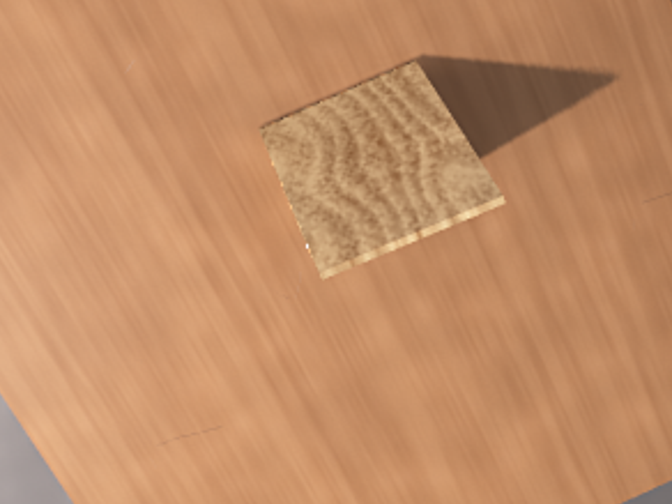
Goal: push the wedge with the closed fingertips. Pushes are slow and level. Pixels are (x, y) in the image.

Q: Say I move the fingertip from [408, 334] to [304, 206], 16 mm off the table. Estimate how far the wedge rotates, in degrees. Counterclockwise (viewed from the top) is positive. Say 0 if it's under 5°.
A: -24
